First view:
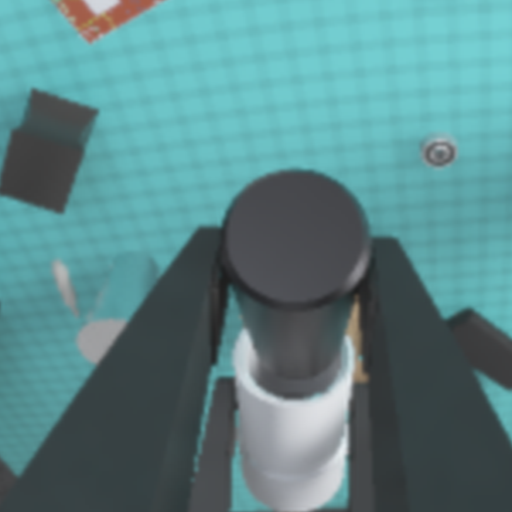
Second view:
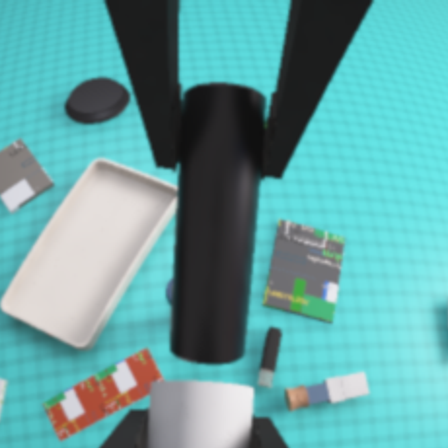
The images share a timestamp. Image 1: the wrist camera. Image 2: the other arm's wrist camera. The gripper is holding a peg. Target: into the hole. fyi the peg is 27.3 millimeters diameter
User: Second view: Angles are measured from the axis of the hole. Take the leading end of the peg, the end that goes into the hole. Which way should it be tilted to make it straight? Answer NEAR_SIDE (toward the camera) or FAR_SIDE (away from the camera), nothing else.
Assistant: NEAR_SIDE
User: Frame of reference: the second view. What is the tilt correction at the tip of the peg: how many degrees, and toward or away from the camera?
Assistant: 25° toward the camera
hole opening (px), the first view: (293, 355)
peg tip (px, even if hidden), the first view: (297, 335)
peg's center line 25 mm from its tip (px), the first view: (296, 317)
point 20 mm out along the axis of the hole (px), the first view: (294, 316)
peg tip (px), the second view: (206, 354)
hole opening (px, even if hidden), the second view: (202, 385)
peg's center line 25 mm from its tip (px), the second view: (211, 286)
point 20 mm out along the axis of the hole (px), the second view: (205, 331)
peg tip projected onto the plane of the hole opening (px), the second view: (204, 385)
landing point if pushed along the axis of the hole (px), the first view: (296, 356)
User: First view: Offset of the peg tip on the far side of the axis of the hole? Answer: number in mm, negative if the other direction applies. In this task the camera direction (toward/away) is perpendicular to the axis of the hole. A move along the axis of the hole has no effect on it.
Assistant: 0
